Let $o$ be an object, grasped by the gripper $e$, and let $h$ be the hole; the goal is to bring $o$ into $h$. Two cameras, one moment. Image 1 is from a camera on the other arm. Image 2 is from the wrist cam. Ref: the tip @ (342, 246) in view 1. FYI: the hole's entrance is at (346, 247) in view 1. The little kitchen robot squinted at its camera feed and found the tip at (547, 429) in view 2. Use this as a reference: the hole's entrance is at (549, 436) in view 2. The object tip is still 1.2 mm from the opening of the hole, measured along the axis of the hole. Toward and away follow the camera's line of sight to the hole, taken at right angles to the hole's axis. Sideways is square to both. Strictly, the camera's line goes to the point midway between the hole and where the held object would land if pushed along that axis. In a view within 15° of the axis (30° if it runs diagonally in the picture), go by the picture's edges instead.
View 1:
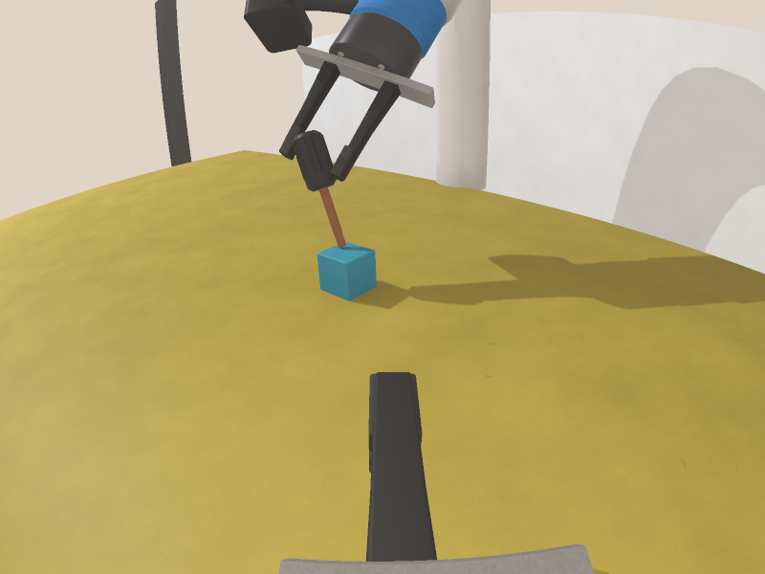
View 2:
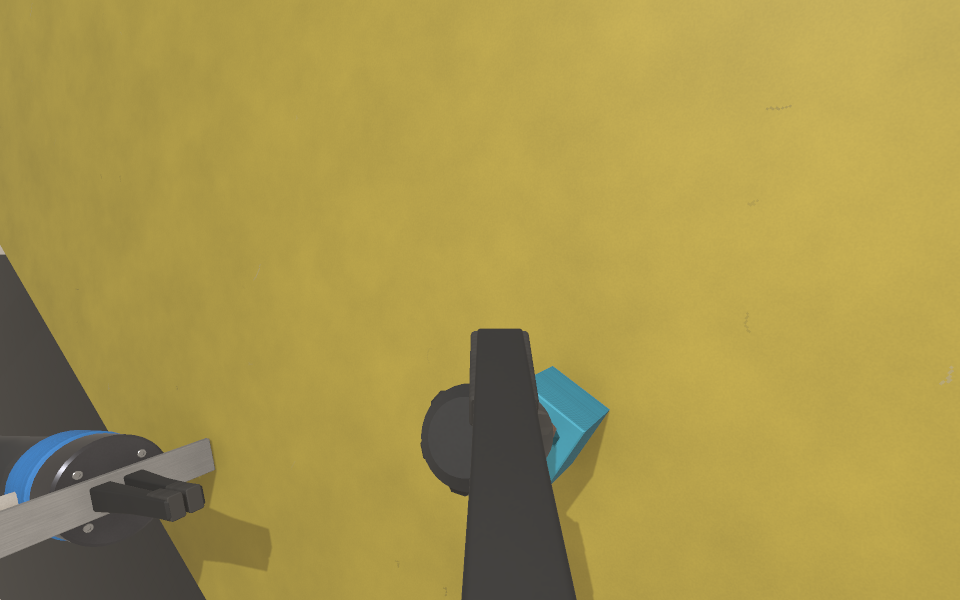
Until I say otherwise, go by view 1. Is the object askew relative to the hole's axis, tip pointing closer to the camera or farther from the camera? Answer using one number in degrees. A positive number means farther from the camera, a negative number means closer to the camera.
-16
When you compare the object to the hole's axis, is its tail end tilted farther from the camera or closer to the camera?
farther
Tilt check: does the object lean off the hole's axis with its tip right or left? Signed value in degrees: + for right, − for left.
14
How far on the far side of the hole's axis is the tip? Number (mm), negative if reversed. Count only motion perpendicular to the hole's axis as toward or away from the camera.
0.5
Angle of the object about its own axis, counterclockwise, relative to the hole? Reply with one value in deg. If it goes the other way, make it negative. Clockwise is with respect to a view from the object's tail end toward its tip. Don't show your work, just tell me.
17
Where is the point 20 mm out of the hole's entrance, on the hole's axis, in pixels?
(344, 221)
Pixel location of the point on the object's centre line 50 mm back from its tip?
(320, 180)
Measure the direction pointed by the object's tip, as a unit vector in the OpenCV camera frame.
[0.30, 0.93, 0.21]
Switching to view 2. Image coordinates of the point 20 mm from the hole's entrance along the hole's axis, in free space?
(525, 455)
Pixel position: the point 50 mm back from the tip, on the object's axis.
(511, 432)
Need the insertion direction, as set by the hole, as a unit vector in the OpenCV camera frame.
[0.52, -0.09, 0.85]
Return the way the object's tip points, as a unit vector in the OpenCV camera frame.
[0.32, 0.22, 0.92]
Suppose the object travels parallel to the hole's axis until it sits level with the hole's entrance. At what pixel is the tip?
(548, 428)
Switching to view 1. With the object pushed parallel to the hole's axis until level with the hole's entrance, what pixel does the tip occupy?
(342, 247)
